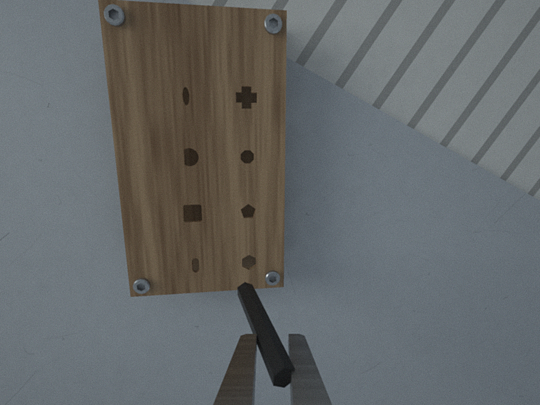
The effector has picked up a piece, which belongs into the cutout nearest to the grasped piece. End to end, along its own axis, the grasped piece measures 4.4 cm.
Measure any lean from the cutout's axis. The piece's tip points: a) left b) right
a
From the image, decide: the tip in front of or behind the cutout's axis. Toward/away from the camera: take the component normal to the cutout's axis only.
behind
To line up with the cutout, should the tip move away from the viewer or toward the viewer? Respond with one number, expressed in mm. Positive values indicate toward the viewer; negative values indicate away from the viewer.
+4
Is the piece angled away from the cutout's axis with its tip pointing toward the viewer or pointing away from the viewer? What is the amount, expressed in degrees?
toward, 5°
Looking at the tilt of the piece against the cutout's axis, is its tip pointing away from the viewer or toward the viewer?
toward
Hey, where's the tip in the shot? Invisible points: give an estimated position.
(244, 289)
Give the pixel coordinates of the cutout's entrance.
(249, 262)
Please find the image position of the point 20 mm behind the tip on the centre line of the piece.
(258, 320)
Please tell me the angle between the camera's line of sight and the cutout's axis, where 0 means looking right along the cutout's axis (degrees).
24°
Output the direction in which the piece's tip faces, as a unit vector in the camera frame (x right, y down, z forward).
[-0.33, -0.26, 0.91]
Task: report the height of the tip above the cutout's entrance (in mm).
16 mm
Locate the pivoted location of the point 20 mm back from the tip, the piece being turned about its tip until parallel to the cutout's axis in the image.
(247, 318)
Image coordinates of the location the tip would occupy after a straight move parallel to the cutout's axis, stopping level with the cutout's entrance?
(243, 272)
